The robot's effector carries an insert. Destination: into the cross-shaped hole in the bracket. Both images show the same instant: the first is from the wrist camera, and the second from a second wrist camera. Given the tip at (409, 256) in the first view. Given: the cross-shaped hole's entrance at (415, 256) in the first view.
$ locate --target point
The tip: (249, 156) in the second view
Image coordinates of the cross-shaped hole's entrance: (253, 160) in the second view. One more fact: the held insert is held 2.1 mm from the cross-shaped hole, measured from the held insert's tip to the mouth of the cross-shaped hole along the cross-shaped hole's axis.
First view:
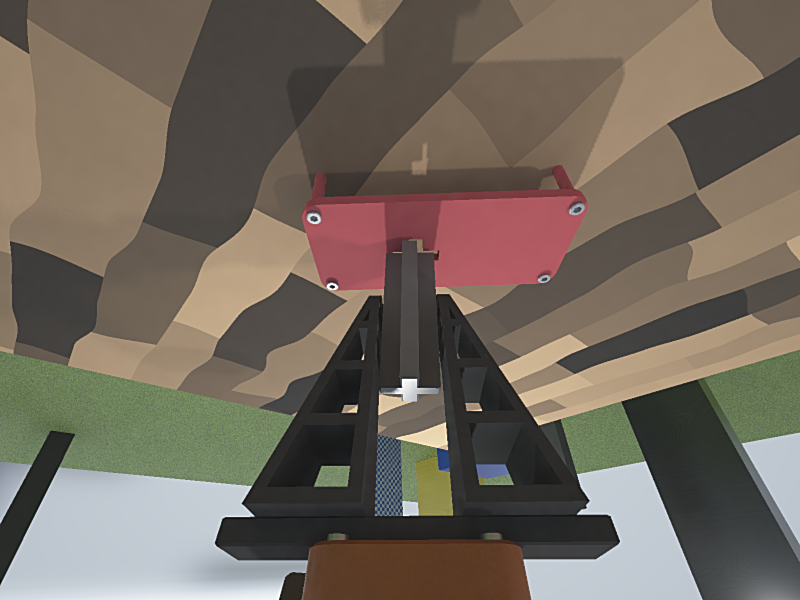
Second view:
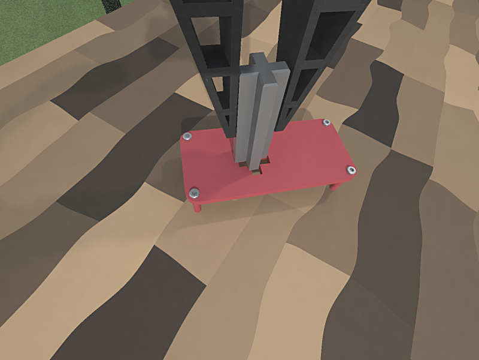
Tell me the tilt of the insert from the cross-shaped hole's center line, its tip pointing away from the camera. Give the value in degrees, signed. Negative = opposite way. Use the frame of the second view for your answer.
1
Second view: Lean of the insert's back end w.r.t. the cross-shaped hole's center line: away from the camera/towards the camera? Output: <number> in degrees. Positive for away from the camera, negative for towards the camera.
-1
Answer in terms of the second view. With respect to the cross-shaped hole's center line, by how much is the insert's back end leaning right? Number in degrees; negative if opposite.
-2
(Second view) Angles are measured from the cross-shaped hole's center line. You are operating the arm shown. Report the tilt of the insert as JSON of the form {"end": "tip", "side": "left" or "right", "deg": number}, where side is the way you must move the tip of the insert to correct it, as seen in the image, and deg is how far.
{"end": "tip", "side": "left", "deg": 2}
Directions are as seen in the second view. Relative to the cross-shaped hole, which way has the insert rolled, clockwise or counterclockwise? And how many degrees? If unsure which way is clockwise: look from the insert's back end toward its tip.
Counterclockwise, 1°
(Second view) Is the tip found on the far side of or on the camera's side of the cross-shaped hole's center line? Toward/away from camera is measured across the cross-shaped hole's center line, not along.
Far side
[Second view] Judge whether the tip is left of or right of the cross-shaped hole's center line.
Left
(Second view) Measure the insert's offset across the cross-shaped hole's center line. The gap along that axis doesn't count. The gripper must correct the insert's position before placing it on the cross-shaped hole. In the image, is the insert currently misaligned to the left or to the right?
To the left
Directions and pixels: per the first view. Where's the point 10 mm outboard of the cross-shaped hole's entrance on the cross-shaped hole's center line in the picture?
(416, 272)
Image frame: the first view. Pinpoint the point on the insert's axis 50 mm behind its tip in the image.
(409, 353)
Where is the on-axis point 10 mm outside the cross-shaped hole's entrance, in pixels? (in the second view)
(256, 152)
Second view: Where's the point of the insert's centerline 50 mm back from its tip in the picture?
(259, 96)
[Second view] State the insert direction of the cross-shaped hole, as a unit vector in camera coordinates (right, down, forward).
[-0.09, 0.48, 0.87]
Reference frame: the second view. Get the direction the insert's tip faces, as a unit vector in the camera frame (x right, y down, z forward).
[-0.05, 0.47, 0.88]
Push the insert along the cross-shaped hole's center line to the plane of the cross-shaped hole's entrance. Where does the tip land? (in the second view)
(249, 158)
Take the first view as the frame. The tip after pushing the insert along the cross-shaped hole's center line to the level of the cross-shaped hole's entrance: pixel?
(409, 253)
